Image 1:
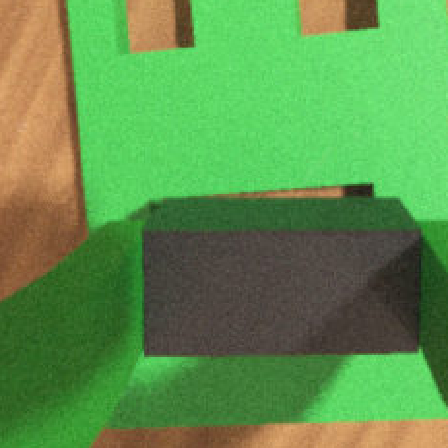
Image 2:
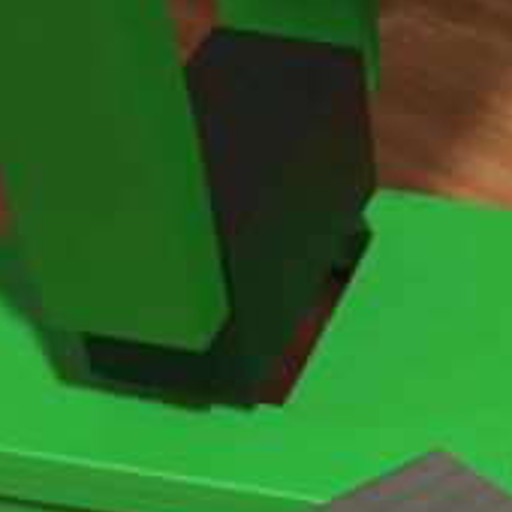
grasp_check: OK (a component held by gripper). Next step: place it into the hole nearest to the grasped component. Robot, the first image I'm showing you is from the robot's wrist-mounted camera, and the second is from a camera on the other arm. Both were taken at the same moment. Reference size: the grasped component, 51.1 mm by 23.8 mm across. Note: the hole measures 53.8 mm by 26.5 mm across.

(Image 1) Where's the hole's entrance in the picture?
(264, 247)

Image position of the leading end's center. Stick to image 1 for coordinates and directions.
(283, 248)

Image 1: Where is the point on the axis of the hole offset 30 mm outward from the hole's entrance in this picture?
(231, 282)

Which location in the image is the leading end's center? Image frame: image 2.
(244, 277)

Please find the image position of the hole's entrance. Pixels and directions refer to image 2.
(248, 299)

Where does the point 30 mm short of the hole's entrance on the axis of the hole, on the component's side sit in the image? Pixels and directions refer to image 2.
(252, 125)

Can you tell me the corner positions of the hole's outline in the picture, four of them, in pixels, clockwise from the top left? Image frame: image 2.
(218, 206), (375, 232), (284, 406), (99, 376)

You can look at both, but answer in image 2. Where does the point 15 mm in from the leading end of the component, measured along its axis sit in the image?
(230, 197)

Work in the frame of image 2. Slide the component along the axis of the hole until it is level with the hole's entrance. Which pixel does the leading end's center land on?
(243, 319)

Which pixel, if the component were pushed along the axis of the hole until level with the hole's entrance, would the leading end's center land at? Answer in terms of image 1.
(289, 241)

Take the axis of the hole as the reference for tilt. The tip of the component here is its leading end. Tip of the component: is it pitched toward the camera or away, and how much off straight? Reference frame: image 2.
Away, 8°

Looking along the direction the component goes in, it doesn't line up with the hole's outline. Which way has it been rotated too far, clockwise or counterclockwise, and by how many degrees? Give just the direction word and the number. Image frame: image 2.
clockwise 6

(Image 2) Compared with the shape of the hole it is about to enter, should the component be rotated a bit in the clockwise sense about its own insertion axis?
No

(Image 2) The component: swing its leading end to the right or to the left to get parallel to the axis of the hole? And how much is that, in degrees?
8 degrees left

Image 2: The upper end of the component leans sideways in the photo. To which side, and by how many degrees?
Left, 8°

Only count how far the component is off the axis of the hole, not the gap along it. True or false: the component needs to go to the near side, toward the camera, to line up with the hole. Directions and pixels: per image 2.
False

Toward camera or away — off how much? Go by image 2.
6.1 mm toward the camera.
